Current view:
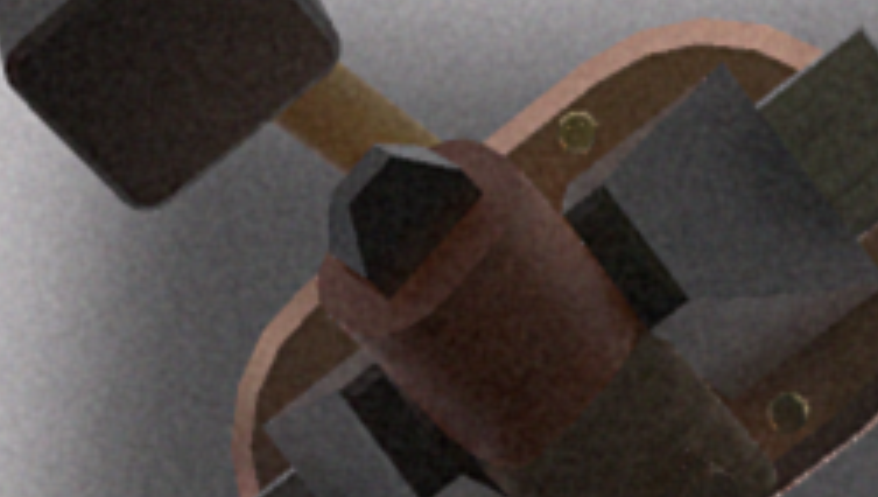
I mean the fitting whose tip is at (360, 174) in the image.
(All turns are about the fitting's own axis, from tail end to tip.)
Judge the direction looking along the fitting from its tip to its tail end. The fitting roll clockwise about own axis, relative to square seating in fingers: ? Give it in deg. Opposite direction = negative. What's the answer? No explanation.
-17
